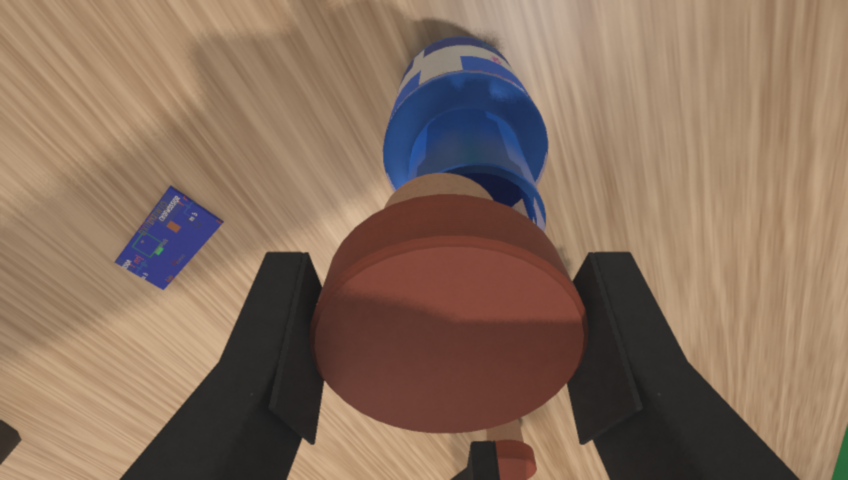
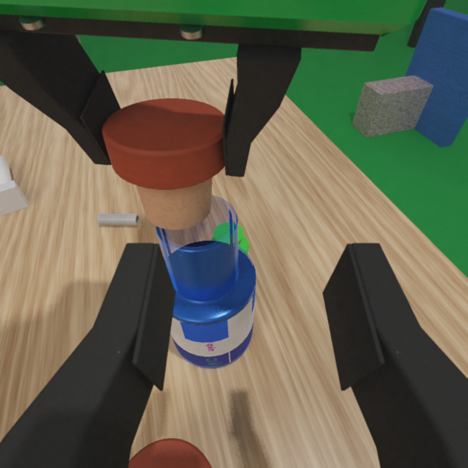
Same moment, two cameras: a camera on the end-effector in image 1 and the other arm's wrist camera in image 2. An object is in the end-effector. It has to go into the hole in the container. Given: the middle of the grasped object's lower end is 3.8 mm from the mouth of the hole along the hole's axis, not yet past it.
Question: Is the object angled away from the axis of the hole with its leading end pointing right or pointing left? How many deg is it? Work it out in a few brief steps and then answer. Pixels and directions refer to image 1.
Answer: Leading end at (439, 228)
30 mm back along its center line: (445, 320)
If it were straight, that would be at (440, 326)
The difference has a component of 6.5 px right
At about 5.88 px/mm, that's 6.5 / 5.88 = 1.1 mm
Its rear end leans asin(1.1 / 30) = 2° that way, so its leading end points left
Answer: Left, 2°
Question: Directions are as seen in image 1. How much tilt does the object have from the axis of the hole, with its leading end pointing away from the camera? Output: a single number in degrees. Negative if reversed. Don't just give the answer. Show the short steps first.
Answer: Leading end at (439, 228)
30 mm back along its center line: (445, 320)
If it were straight, that would be at (440, 326)
The difference has a component of 6.3 px toward the camera
At about 4.07 px/mm, that's 6.3 / 4.07 = 1.5 mm
Its rear end leans asin(1.5 / 30) = 3° that way, so its leading end points away from the camera
Answer: 3
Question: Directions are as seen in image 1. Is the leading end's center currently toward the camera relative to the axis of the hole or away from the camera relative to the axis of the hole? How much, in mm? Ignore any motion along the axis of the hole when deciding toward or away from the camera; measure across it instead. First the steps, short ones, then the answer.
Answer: Image 1: leading end at (439, 228), hole at (473, 229)
Image 2: leading end at (178, 207), hole at (196, 219)
Let g be the gap along the axis, d the offset away from image 1's camera, and s the offset to the right in image 1
s ≈ -7.8 mm
In image 1 it looks -1.2 mm out along the axis: 0.57 g + 0.82 d + 0.06 s = -1.2
In image 2 it looks 6.3 mm out along the axis: 0.72 g - 0.68 d - 0.14 s = 6.3
Solving: g = 3.9 mm, d = -3.6 mm
Answer: Toward, 3.6 mm
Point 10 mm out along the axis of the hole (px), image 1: (476, 254)
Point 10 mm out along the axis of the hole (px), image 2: (194, 202)
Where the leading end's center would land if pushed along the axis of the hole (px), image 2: (179, 213)
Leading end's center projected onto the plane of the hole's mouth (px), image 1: (439, 219)
